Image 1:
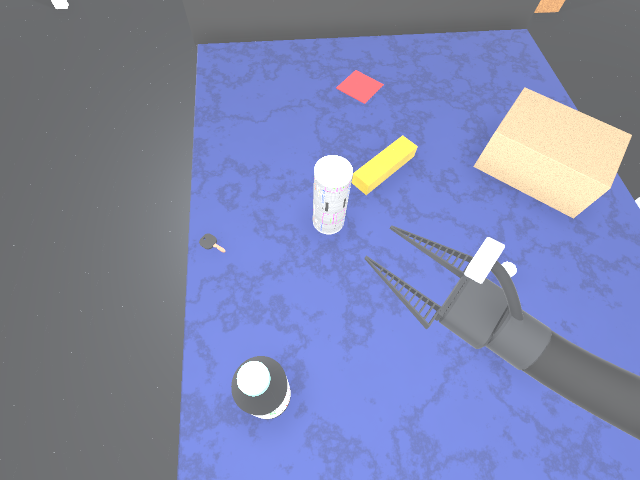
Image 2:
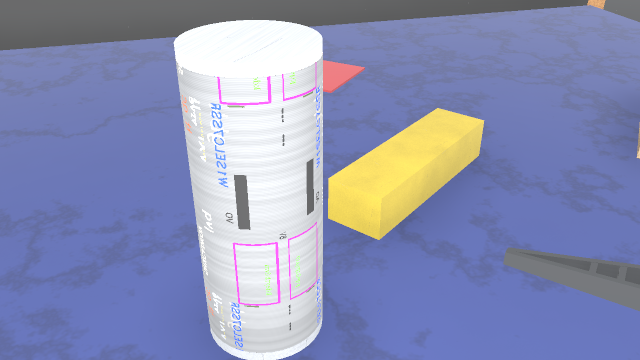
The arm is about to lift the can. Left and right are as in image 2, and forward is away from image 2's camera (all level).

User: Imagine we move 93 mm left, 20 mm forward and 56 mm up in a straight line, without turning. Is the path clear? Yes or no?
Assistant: No
